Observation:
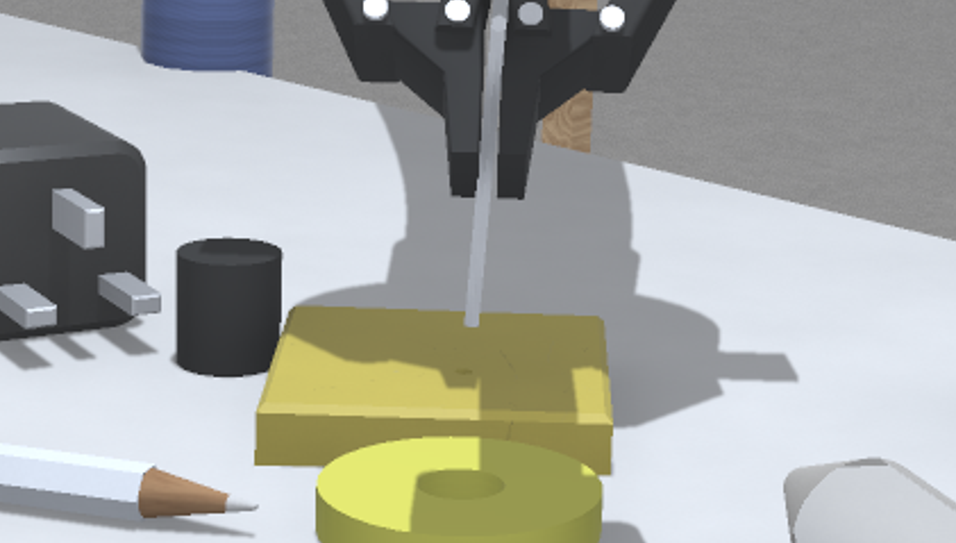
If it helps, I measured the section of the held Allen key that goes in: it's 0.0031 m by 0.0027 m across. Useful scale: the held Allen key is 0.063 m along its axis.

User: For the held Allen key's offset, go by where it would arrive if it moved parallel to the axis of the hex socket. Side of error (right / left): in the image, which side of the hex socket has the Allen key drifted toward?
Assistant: Right

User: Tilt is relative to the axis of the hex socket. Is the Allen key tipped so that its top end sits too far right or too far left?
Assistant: right
